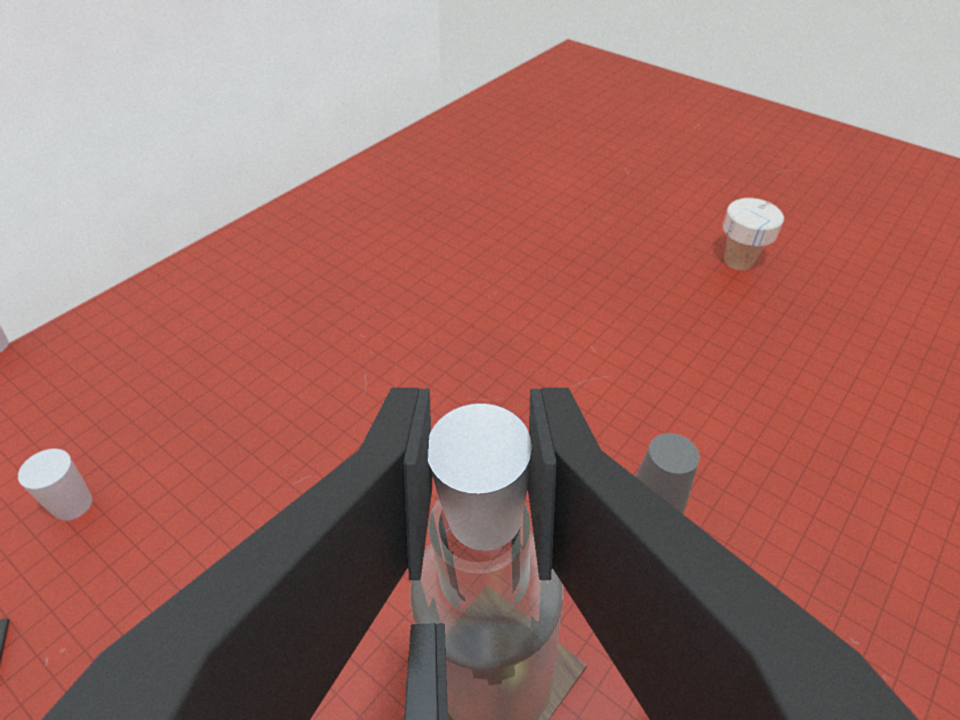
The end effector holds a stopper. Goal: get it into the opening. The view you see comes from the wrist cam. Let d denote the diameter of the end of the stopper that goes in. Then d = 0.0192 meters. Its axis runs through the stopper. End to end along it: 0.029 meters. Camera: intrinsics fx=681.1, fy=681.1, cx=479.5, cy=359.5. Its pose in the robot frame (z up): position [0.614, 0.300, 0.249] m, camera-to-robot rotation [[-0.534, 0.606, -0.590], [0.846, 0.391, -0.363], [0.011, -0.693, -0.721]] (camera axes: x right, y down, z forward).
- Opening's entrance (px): (479, 523)
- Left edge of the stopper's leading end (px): (448, 519)
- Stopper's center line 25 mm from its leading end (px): (479, 456)
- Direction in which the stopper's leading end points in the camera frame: [0.05, 0.64, 0.77]
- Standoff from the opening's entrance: 10.0 mm
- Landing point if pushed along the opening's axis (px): (486, 535)
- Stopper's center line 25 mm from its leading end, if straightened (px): (479, 456)
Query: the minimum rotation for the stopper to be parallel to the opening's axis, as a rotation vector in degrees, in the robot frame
[0, 0, 0]
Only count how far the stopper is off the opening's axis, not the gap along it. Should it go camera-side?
No.
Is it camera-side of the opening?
Yes.
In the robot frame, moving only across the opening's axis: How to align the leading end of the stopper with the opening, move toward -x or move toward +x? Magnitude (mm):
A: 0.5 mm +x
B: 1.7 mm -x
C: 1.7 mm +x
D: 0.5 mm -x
B
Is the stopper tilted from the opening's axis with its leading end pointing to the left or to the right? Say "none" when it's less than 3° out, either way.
none
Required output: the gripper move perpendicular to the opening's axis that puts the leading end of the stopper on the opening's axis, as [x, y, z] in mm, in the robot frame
[-1.7, -3.2, 0.1]
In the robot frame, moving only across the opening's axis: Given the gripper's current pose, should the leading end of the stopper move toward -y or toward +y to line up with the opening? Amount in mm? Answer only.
-y, 3.2 mm
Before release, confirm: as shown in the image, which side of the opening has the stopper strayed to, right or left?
Right
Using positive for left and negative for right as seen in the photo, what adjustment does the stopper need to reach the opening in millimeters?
+1.5 mm
